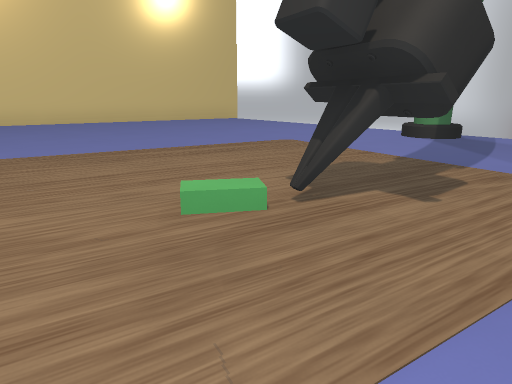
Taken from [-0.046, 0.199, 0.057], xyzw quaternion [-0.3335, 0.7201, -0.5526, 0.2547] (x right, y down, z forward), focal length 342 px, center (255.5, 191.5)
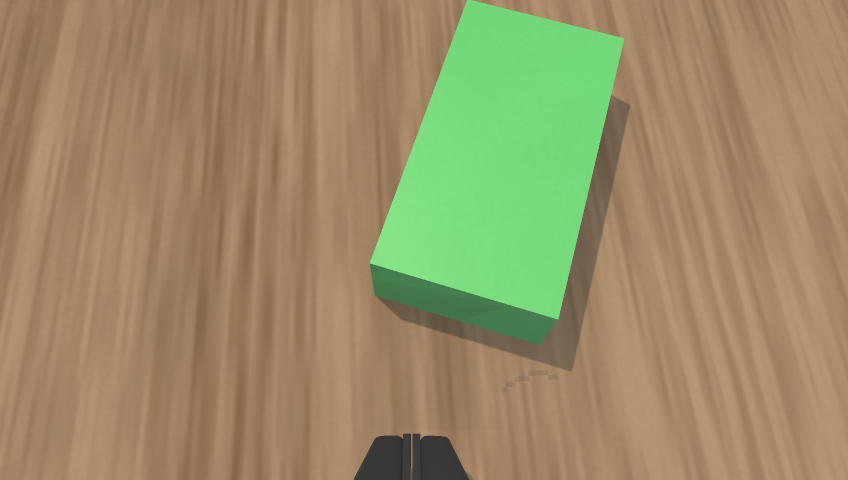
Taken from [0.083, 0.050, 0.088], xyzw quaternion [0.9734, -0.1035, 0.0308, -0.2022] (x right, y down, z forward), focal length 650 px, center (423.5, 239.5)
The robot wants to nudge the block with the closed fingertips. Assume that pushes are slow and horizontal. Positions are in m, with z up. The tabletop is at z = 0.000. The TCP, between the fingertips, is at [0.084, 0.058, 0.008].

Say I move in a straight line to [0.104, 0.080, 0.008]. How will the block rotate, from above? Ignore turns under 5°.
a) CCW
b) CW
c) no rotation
a

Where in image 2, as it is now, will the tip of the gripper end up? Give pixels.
[519, 246]

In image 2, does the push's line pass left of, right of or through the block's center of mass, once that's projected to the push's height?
Right of it

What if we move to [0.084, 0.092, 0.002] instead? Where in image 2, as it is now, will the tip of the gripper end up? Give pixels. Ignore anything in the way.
[363, 212]
